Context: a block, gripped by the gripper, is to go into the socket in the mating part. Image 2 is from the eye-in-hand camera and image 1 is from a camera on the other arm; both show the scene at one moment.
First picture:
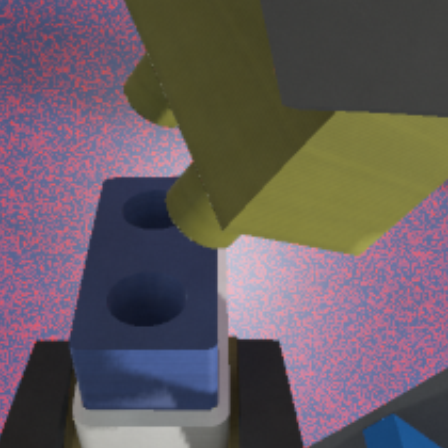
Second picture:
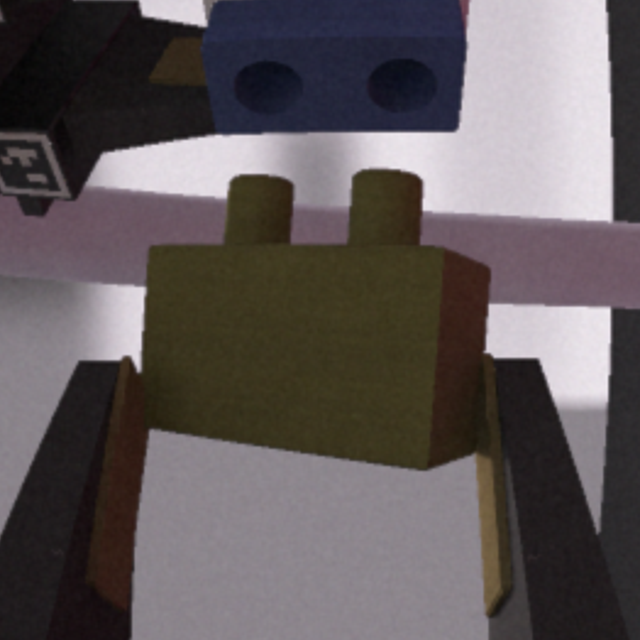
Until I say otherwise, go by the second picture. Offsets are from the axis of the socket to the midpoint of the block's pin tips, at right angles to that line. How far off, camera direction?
3.5 mm too far from the camera.
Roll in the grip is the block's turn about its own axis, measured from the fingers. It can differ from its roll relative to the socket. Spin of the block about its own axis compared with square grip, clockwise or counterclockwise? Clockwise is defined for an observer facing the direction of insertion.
counterclockwise
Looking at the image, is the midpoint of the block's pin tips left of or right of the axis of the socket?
left
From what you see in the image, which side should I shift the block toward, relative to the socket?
The right
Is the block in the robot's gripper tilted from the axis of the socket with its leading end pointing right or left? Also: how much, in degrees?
1.9° right
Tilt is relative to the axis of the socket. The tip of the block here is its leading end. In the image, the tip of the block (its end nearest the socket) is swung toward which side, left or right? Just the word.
right
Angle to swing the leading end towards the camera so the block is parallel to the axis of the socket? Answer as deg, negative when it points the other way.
-34.3
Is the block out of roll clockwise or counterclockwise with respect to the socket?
counterclockwise
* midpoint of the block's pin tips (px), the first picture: (173, 158)
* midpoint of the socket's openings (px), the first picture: (152, 249)
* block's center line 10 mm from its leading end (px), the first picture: (224, 96)
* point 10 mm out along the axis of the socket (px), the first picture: (147, 184)
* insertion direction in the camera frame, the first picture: [0.00, 0.67, 0.74]
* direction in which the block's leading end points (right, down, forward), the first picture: [-0.56, 0.50, 0.66]
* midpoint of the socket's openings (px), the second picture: (335, 86)
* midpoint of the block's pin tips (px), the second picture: (322, 177)
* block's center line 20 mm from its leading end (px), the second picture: (310, 333)
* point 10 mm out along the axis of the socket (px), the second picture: (333, 133)
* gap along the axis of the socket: 14.5 mm
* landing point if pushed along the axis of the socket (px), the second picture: (326, 106)
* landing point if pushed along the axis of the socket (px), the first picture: (178, 256)
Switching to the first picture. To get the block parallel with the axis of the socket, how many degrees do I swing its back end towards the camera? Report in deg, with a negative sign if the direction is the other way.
-8.7
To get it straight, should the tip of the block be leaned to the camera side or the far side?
Lean it 8.7° to the camera side.
